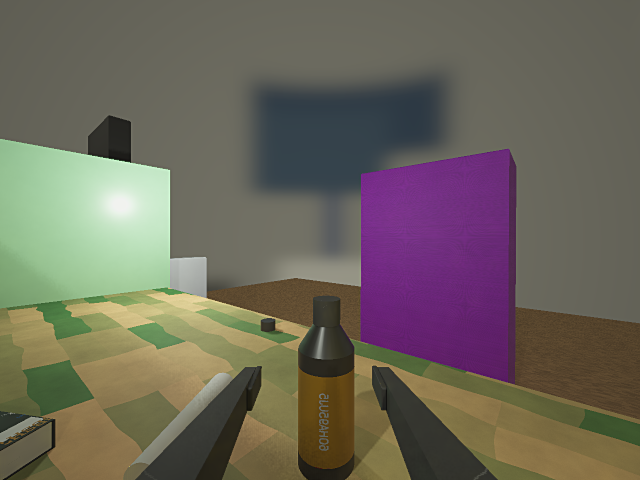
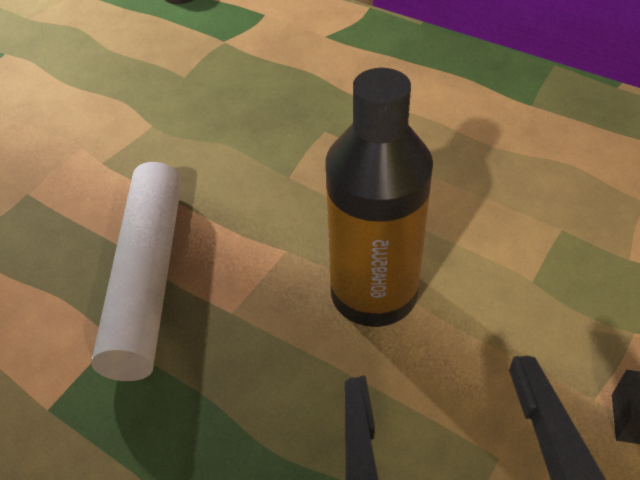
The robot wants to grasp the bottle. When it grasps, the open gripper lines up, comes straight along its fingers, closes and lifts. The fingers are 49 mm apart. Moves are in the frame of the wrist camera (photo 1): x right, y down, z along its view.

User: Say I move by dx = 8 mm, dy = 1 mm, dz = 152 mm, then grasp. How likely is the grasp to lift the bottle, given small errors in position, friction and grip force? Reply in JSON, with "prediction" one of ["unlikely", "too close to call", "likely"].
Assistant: {"prediction": "too close to call"}

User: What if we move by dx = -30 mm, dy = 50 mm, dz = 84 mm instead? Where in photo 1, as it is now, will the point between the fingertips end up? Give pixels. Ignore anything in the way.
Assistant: (278, 386)

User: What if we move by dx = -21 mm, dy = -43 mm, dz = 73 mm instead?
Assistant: (288, 264)
